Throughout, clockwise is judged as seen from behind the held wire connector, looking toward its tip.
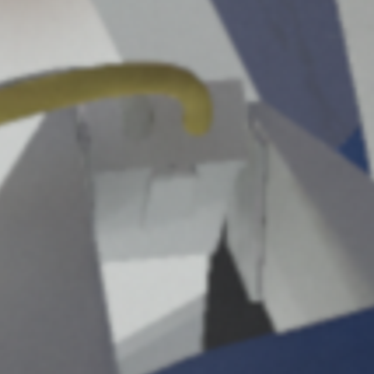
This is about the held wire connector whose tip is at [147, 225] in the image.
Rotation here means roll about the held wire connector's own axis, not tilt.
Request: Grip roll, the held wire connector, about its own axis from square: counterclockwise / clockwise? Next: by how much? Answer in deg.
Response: counterclockwise, 5°
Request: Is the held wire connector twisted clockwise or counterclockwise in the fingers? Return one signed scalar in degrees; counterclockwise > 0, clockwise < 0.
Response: 5
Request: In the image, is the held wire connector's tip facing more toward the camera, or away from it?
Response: away
